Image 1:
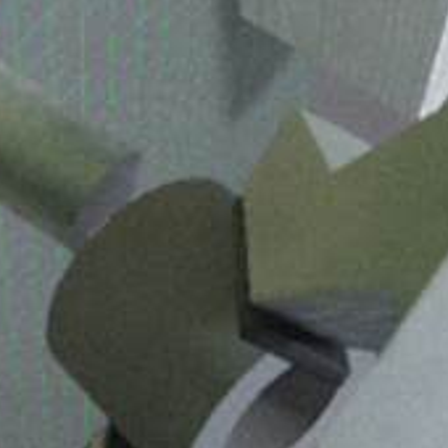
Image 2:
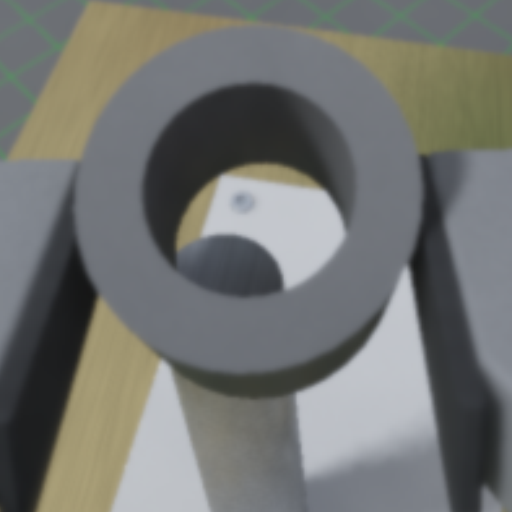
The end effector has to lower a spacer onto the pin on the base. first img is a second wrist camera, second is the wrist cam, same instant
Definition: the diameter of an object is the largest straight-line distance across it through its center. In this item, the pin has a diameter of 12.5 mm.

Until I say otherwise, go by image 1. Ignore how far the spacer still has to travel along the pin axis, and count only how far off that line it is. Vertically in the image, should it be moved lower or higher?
Higher

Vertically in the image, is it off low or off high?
Low

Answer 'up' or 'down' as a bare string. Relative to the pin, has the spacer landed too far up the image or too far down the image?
down

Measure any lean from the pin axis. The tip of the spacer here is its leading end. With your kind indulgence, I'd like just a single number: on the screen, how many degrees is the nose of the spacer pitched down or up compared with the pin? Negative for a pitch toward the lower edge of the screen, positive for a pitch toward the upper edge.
+9°

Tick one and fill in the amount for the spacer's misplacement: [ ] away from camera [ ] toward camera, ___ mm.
Away from camera, 1.8 mm

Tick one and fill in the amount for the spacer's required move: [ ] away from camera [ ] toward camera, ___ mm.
Toward camera, 1.8 mm

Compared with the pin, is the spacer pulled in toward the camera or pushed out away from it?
Pushed out

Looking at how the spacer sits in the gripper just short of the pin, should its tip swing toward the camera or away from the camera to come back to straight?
Its tip should swing 18° toward the camera.

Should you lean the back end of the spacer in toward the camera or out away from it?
away

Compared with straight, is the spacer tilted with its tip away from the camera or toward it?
It's tilted with its tip away from the camera.
